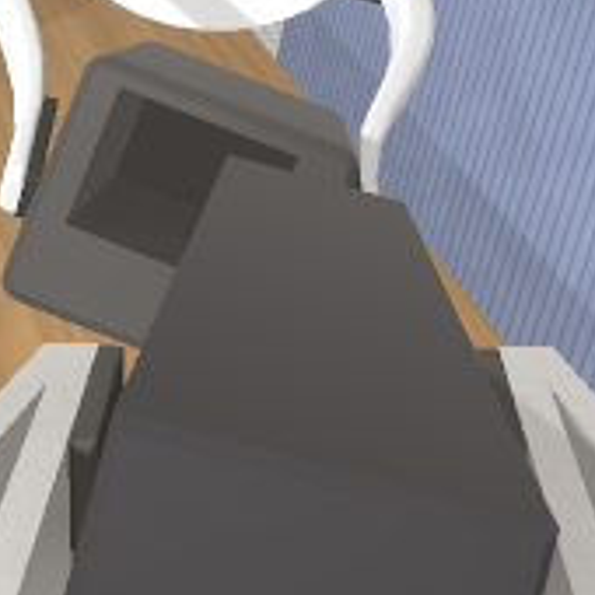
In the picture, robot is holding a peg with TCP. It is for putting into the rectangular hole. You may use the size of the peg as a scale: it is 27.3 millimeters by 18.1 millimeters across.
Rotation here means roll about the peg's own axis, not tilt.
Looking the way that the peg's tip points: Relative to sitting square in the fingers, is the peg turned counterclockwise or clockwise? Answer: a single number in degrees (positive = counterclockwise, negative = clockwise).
-14
